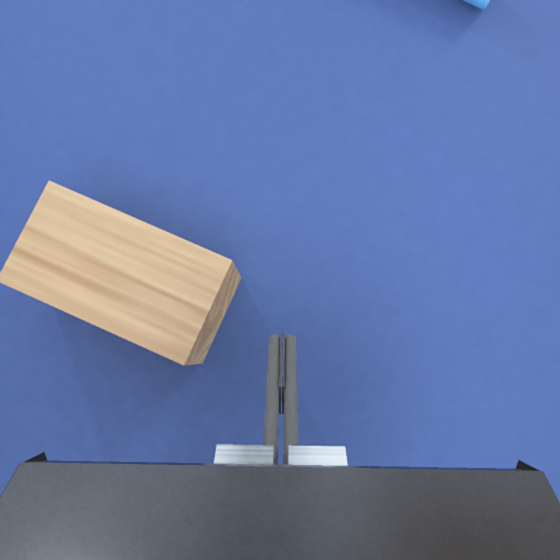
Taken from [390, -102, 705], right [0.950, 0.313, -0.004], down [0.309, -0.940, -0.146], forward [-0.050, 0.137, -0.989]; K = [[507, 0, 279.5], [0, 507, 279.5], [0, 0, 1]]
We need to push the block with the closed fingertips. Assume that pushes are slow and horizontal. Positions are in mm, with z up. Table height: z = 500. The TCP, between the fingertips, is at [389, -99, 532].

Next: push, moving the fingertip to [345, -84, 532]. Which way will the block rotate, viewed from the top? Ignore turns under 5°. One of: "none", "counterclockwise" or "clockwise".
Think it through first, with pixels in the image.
The push goes from [282, 346] to [173, 265].
In the image, it goes mostly left.
The center of mass is at [131, 279]. Projected to the push's height, it's at [120, 273].
The push's line passes above the center of mass.
Pushing left, above the center of mass, turns it counterclockwise.
Answer: counterclockwise

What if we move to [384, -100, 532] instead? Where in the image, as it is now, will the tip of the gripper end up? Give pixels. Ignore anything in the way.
[268, 344]

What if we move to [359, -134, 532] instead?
[162, 419]

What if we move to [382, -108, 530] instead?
[253, 366]

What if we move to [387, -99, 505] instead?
[277, 346]

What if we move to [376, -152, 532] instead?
[193, 491]
